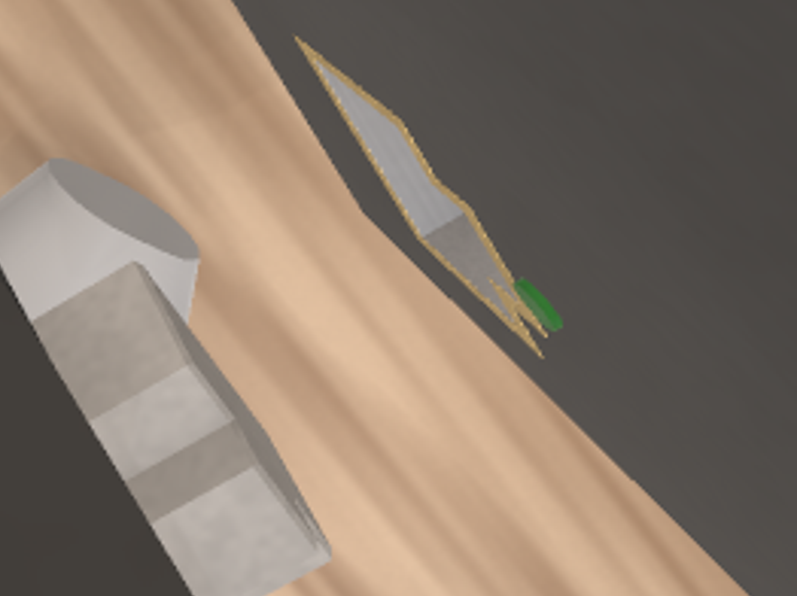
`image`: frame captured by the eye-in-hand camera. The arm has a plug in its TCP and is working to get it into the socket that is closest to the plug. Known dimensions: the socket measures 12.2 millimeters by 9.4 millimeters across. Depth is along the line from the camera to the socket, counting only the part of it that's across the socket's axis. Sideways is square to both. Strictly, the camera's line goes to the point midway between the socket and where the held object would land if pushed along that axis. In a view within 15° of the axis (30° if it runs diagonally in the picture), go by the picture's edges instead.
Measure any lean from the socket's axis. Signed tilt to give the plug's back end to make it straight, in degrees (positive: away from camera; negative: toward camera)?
-4°
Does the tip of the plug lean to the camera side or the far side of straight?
It leans to the camera side, by 4°.
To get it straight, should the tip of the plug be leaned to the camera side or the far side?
Lean it 4° to the far side.
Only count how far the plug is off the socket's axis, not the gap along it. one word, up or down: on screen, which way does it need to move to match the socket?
up
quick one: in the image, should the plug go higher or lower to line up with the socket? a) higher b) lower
a
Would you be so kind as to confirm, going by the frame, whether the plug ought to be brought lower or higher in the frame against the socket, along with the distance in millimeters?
Higher, 3.6 mm
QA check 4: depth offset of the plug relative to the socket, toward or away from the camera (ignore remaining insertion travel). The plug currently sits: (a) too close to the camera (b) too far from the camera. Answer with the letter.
a
